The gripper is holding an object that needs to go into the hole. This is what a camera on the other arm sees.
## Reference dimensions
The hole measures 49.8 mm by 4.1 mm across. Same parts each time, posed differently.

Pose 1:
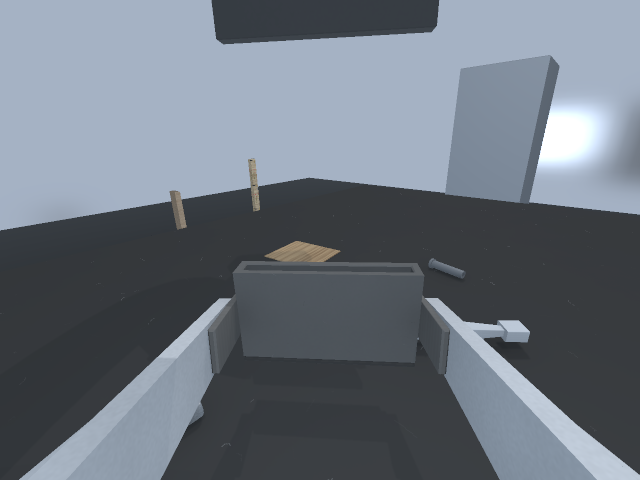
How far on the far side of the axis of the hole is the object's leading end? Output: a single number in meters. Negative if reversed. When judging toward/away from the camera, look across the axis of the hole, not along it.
0.0000
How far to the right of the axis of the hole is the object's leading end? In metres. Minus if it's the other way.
0.0001
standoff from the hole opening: 0.0584 m

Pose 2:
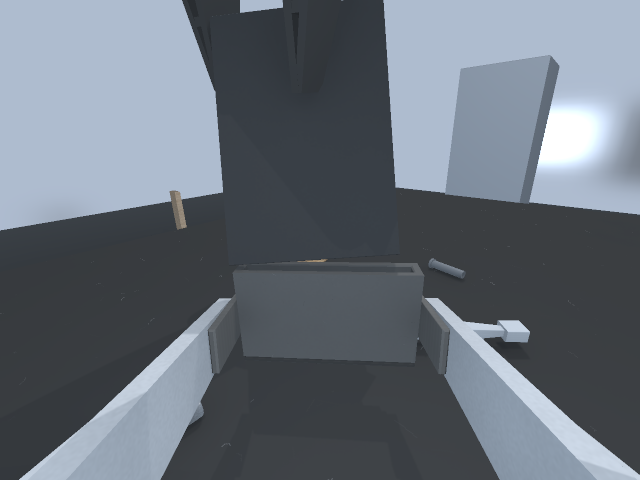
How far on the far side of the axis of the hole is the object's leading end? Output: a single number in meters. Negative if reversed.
0.0003
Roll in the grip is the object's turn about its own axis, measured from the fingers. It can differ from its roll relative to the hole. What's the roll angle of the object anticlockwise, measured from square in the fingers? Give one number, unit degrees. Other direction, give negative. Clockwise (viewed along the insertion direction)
28
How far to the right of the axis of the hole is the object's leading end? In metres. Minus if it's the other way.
-0.0039
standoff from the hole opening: 0.0026 m
